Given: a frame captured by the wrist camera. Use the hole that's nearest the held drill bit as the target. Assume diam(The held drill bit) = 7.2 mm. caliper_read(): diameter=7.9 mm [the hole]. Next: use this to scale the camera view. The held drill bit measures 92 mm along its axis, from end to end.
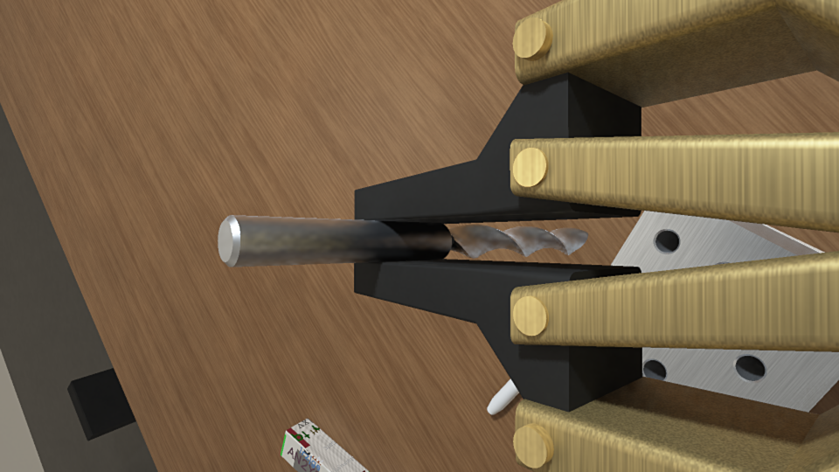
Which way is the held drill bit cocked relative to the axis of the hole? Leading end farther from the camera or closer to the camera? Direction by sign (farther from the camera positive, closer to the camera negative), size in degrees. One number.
-2.1
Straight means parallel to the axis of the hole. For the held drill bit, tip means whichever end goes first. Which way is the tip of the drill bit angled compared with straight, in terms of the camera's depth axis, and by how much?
Toward the camera, 2.1°
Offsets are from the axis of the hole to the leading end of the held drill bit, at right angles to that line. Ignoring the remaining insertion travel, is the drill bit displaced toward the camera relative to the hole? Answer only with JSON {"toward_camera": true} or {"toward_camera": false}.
{"toward_camera": false}
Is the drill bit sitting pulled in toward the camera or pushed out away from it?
Pushed out away from the camera, 0.8 mm.
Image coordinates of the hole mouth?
(666, 241)
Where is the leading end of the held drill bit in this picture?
(578, 241)
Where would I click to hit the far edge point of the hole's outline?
(654, 241)
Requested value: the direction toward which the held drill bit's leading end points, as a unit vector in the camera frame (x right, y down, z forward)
[0.75, 0.01, 0.66]
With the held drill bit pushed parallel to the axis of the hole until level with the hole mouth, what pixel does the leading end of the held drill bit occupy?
(664, 241)
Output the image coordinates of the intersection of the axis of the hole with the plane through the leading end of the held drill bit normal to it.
(581, 241)
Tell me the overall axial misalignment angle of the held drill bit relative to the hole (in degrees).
2.1
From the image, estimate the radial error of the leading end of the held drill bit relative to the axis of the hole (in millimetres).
0.8
